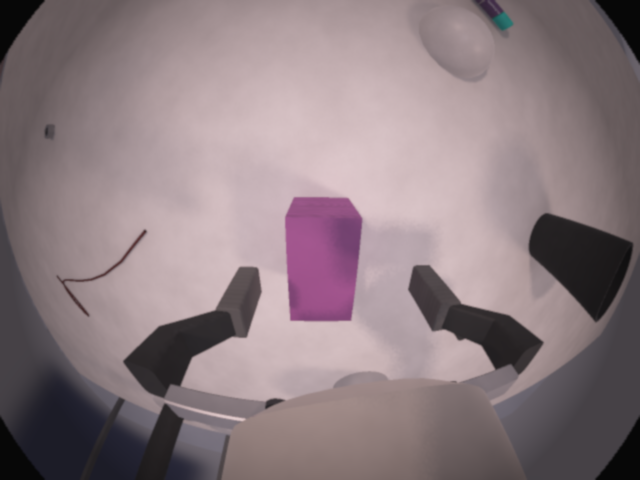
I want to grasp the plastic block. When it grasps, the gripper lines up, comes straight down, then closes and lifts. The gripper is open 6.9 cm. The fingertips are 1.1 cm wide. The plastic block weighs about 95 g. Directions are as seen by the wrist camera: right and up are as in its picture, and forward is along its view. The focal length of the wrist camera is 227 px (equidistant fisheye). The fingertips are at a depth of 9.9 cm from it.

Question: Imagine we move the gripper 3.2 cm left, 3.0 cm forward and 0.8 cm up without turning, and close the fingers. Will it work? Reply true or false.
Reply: false

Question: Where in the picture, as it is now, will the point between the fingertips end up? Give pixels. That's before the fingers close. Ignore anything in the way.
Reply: (278, 257)
